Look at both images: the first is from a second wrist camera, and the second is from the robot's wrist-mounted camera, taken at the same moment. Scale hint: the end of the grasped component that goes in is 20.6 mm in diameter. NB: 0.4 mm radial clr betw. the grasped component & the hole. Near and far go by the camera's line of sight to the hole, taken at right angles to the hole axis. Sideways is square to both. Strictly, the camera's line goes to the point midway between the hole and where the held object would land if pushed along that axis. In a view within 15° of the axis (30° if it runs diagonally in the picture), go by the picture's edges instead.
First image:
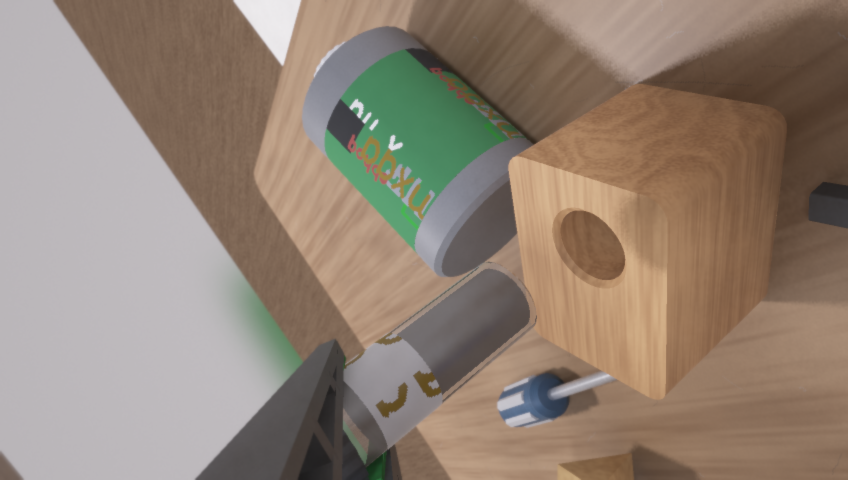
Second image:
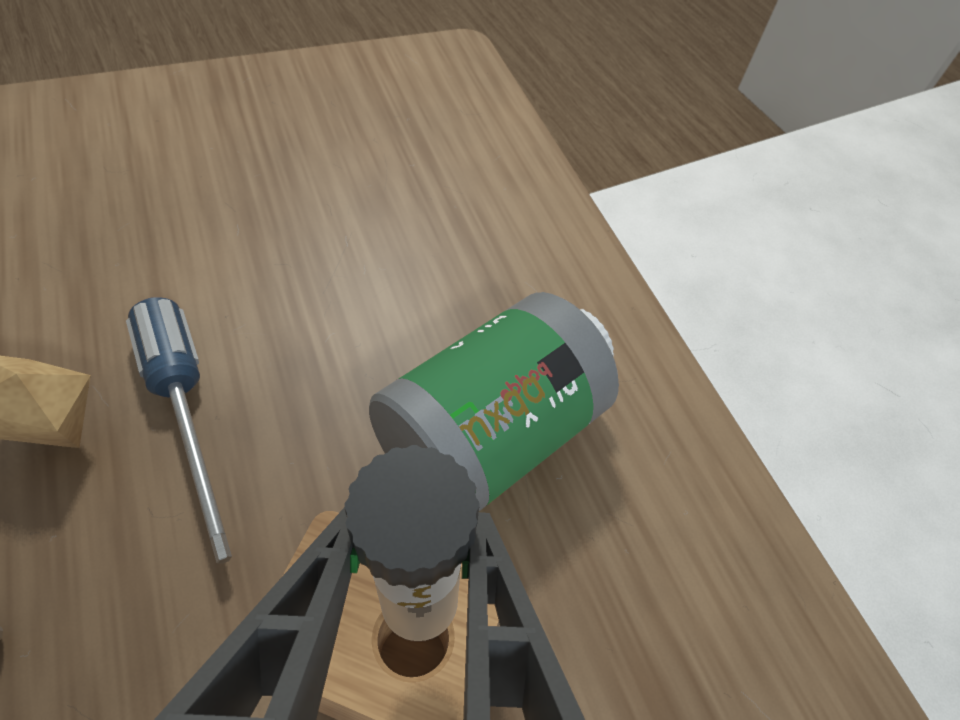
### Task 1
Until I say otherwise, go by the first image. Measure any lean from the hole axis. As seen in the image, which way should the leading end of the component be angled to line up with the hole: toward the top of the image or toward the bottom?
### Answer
bottom

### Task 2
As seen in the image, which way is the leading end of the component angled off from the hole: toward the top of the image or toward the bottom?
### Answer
top

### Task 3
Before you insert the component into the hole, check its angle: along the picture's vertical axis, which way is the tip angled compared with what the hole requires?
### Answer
Up

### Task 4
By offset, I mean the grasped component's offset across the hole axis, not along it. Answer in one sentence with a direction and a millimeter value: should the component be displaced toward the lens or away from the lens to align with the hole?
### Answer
It should be displaced 2.7 mm toward the lens.

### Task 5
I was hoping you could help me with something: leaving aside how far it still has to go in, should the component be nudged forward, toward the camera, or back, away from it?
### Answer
forward

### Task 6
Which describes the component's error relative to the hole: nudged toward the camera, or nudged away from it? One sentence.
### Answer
It's nudged away from the camera.

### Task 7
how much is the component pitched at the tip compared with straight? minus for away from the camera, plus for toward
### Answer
+2°

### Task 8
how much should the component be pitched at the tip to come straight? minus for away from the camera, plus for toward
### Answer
-2°

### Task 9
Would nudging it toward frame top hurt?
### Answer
Yes
